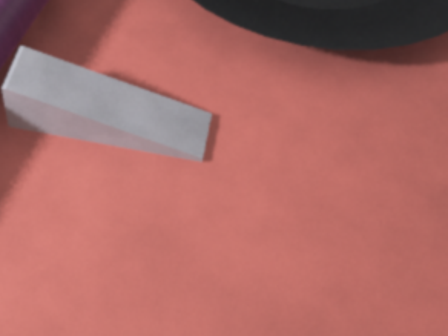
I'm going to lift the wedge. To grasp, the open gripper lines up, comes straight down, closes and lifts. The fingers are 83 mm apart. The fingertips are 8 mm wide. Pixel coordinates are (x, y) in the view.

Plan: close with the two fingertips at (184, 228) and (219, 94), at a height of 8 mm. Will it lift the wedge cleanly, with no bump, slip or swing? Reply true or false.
false
